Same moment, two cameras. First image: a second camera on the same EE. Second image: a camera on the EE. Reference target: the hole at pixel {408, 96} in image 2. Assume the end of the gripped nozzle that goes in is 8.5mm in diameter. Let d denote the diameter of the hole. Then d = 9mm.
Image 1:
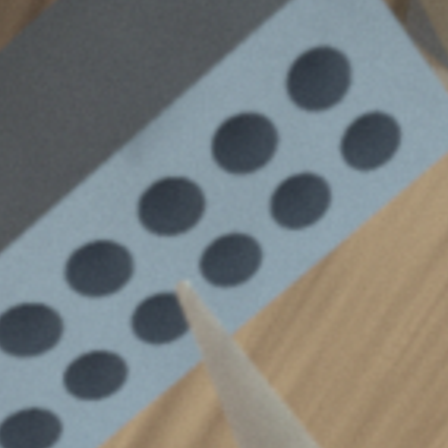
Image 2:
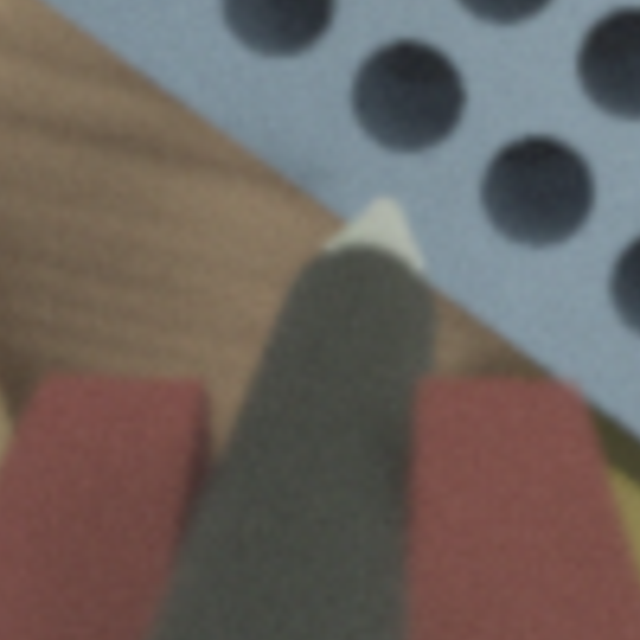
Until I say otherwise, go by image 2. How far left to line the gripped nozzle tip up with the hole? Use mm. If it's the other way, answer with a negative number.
-0.7
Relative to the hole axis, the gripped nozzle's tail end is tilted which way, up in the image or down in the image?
up
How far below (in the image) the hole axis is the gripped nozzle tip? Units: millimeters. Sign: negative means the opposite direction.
5.0
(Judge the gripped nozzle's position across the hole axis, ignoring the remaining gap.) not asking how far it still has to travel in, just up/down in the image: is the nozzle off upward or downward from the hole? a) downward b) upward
a
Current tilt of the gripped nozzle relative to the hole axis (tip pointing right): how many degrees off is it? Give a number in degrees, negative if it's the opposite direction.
0
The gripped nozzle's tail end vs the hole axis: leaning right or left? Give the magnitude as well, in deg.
0°
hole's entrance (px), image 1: x=171, y=207
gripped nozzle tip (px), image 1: x=182, y=286
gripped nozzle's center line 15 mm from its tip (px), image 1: x=228, y=366
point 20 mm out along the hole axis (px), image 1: x=222, y=297
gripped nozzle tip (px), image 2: x=386, y=209
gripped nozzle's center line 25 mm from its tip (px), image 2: x=369, y=278
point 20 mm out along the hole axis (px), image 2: x=396, y=140
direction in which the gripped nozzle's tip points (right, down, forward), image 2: [0.02, -0.06, 1.00]
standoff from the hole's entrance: 19.3 mm
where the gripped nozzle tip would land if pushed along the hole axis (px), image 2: x=398, y=159
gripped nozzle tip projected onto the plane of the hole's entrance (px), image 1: x=134, y=198
